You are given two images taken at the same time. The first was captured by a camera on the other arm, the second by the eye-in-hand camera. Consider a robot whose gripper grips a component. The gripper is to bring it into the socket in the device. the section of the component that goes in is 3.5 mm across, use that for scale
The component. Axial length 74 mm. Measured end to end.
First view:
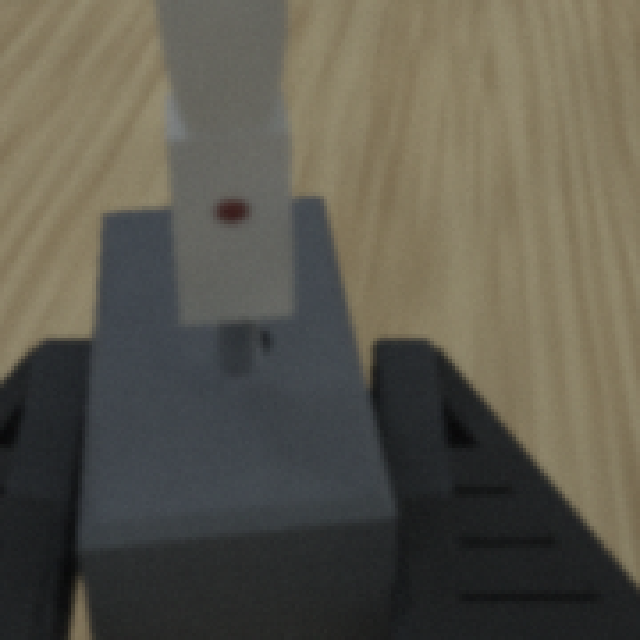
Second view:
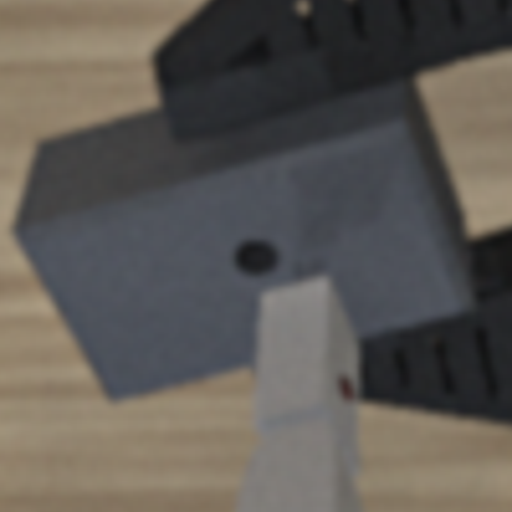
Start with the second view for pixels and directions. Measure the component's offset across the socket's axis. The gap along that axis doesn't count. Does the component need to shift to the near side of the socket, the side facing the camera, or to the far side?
far
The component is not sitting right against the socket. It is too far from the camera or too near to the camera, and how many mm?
Too near to the camera, by 1 mm.
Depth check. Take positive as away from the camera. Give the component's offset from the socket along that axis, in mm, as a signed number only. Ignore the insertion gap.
-1
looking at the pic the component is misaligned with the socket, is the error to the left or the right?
to the right
